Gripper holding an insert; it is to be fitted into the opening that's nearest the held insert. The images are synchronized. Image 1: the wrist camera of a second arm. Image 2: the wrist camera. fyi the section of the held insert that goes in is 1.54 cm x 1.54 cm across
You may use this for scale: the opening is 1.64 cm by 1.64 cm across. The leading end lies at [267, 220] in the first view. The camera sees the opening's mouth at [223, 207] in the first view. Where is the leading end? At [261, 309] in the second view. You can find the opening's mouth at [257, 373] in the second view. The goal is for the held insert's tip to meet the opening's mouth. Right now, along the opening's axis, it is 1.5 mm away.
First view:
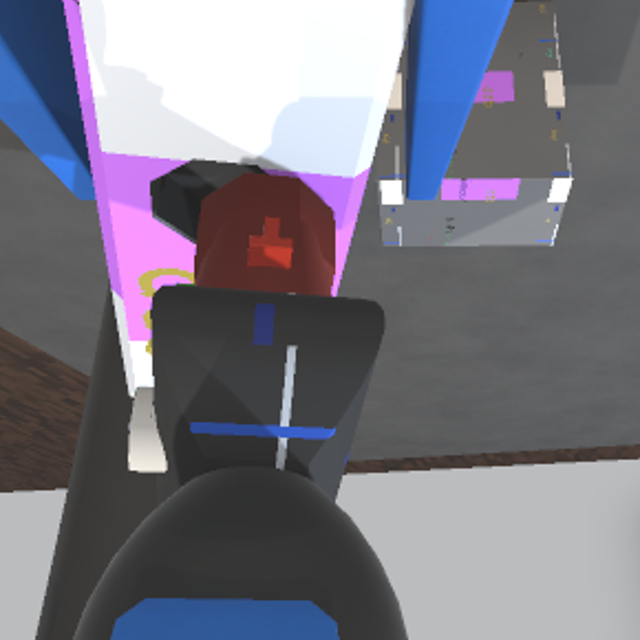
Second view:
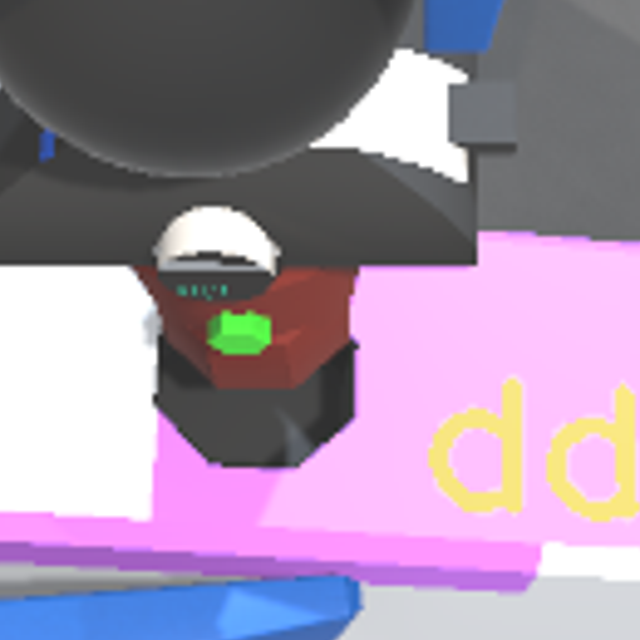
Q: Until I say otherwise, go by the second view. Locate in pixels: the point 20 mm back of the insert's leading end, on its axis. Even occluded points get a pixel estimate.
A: [238, 198]
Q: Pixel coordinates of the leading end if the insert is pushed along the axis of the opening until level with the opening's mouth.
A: [259, 316]
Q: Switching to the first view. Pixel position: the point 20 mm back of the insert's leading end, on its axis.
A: [260, 353]
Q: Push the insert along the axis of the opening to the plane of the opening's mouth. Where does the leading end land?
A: [268, 210]
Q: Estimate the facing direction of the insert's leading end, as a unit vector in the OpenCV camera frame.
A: [-0.05, -0.74, 0.67]
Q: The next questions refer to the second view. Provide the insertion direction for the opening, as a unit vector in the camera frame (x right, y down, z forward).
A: [-0.18, 0.44, 0.88]
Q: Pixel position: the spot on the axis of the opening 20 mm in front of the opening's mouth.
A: [281, 272]
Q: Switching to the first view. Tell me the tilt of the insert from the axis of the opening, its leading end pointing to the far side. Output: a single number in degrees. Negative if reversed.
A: 10
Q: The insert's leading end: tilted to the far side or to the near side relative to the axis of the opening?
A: Far side
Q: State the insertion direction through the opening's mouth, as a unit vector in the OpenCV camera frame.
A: [-0.01, -0.85, 0.53]
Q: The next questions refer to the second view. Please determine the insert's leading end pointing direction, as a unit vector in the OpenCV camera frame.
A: [0.00, 0.45, 0.89]
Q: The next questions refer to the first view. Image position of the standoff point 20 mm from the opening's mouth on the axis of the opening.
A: [208, 356]
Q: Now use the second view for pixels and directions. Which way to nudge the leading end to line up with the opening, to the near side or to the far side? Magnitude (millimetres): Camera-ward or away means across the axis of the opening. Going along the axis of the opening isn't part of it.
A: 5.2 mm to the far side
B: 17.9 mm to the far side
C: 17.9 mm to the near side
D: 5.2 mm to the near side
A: D
